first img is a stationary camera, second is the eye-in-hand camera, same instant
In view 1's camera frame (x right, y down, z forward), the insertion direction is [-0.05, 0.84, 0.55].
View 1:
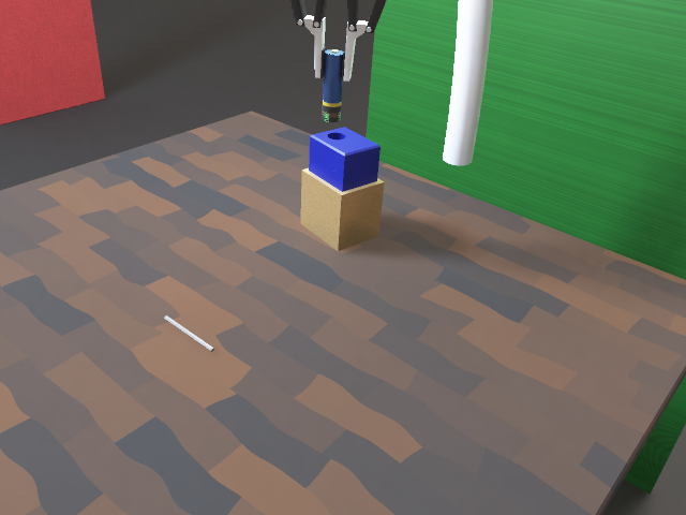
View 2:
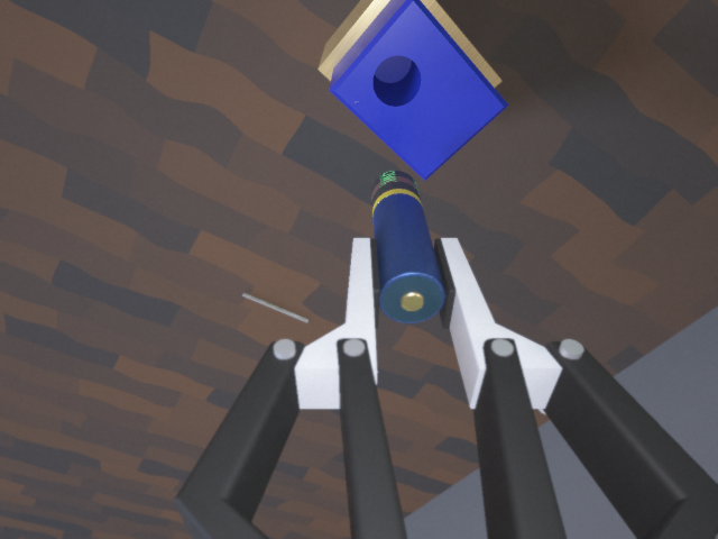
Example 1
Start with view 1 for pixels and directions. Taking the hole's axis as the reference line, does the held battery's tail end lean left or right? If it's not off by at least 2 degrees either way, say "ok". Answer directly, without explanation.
ok
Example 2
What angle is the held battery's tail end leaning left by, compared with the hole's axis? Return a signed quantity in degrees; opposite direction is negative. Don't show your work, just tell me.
0
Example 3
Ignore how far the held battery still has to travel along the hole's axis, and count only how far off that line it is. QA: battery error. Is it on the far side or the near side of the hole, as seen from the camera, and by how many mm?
Near side, 33.1 mm
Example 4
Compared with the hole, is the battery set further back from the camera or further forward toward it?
Further forward
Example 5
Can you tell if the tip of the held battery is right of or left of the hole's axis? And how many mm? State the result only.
left, 6.4 mm
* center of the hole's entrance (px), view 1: (336, 136)
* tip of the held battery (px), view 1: (331, 119)
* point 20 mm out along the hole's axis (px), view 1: (337, 117)
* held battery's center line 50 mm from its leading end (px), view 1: (333, 68)
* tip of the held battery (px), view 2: (394, 191)
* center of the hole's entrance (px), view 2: (396, 81)
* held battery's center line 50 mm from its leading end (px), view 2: (406, 267)
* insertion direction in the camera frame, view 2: [0.01, -0.60, 0.80]
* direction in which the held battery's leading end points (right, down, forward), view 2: [0.00, -0.60, 0.80]
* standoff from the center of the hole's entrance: 30.5 mm
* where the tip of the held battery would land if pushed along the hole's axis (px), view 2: (389, 160)
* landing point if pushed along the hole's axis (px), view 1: (329, 148)
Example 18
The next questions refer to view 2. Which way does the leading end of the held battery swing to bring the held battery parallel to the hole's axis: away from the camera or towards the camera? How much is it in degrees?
0 degrees
